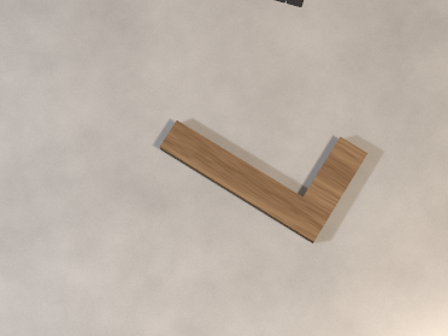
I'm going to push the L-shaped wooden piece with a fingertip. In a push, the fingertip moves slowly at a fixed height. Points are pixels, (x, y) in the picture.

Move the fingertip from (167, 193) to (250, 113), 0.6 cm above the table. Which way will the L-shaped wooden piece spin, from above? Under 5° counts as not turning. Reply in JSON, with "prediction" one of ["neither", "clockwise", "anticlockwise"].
{"prediction": "clockwise"}
